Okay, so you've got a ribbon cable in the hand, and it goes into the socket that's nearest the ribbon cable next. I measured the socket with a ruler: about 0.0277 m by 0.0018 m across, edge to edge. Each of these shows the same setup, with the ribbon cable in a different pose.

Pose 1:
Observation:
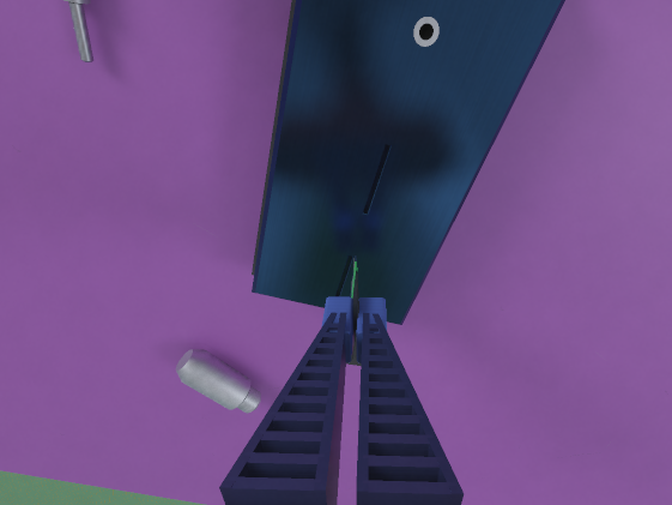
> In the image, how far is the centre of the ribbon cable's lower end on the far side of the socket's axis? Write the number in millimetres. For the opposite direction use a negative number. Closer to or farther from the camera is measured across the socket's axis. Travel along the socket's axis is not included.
-4.7
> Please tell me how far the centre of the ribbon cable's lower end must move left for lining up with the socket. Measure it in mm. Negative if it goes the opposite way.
4.4
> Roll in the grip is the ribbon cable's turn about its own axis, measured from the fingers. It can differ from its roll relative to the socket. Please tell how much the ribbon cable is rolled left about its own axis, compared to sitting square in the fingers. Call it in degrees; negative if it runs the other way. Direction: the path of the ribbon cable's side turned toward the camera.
-5
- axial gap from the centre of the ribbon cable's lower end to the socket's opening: 5.4 mm

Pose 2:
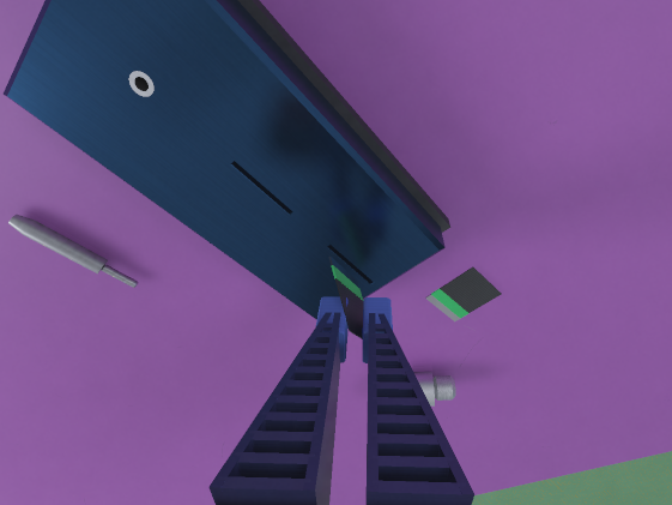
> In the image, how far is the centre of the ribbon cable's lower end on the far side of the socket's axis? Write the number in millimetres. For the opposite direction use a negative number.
-4.5
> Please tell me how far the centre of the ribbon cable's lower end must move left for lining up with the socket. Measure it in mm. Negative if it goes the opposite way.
-2.9
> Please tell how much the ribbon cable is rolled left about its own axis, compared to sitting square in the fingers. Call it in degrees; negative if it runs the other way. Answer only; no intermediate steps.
23
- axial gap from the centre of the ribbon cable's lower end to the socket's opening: 8.8 mm

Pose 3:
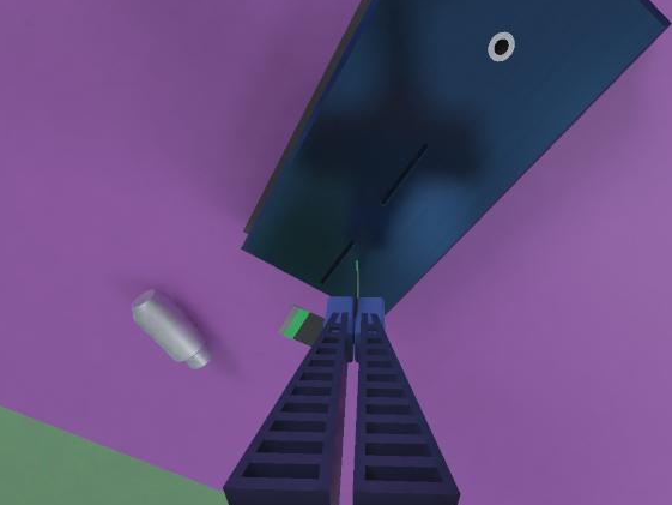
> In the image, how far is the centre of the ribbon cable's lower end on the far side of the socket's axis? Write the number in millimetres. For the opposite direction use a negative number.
0.8
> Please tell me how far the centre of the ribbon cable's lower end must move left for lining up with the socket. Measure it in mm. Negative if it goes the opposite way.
10.2
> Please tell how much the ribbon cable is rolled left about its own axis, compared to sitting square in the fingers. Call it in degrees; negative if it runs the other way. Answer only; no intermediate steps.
0
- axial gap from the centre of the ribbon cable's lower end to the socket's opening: 7.0 mm
